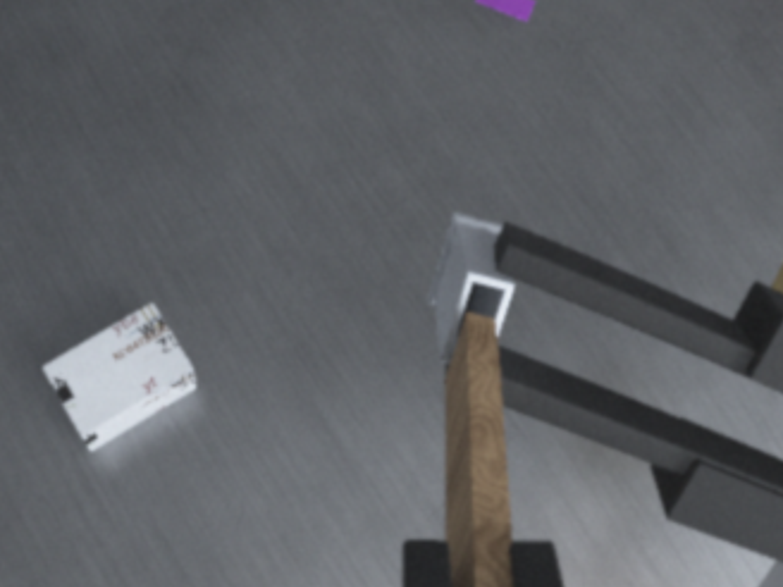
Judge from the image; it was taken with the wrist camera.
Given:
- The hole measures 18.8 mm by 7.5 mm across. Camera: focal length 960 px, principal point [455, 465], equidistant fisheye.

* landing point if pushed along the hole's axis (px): [469, 343]
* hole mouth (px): [476, 324]
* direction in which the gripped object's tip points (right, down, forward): [-0.01, -0.64, 0.77]

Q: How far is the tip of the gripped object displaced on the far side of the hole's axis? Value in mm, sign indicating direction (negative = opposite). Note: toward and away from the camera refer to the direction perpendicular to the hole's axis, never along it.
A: 4.3

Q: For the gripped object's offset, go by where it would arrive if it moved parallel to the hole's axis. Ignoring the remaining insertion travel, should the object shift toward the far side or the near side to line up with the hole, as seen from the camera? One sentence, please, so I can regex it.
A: It should shift toward the near side.
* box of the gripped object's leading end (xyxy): [445, 311, 495, 383]

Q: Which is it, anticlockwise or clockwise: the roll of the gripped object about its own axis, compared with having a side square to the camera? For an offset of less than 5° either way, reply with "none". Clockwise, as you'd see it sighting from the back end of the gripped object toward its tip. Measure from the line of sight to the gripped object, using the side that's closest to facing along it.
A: clockwise
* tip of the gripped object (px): [470, 348]
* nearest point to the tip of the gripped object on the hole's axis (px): [477, 328]

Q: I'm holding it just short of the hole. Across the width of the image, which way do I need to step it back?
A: To the right.

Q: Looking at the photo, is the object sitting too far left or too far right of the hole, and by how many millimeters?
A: Too far left, 2.3 mm

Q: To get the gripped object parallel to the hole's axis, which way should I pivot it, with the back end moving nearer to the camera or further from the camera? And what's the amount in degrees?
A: nearer, 8°

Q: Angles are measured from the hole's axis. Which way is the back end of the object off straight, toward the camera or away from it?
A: Away from the camera, by 8°.

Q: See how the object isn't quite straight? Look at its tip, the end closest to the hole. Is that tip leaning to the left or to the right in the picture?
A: Right

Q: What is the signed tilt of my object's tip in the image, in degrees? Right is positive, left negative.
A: 4°
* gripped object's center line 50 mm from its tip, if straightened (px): [488, 466]
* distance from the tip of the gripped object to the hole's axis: 4.9 mm
